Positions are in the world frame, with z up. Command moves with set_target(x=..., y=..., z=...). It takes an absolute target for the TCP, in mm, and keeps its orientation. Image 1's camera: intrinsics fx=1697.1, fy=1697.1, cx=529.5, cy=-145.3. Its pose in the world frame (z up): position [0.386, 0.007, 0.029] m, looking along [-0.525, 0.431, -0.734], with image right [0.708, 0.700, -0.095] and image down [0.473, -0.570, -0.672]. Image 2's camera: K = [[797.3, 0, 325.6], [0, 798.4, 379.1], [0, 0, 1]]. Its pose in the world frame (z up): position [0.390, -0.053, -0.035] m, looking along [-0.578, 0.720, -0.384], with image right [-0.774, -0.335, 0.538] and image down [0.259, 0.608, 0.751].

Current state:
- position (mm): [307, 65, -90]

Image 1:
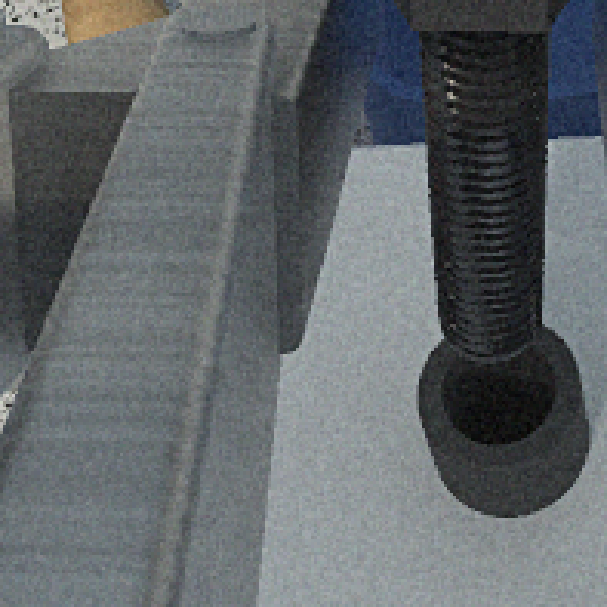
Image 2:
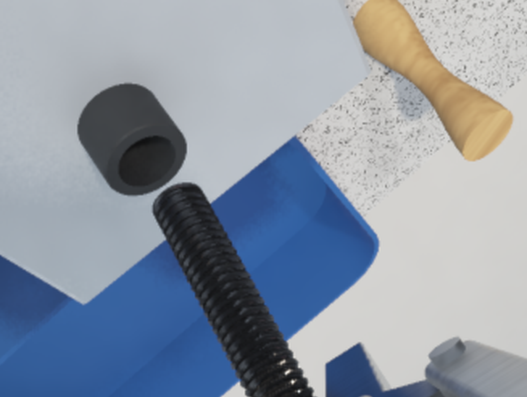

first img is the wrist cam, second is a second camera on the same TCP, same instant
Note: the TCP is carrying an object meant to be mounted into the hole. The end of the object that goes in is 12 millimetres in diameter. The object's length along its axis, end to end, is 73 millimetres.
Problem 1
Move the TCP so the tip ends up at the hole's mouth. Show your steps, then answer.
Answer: Now at [307, 65, -90]
Move by [3, -3, -10]
x: 307 + 3 = 310
y: 65 - 3 = 62
z: -90 - 10 = -100
So: set_target(x=310, y=62, z=-100)
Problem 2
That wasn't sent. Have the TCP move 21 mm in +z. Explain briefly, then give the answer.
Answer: Now at [307, 65, -90]
Move by [0, 0, 21]
x: 307 + 0 = 307
y: 65 + 0 = 65
z: -90 + 21 = -69
So: set_target(x=307, y=65, z=-69)
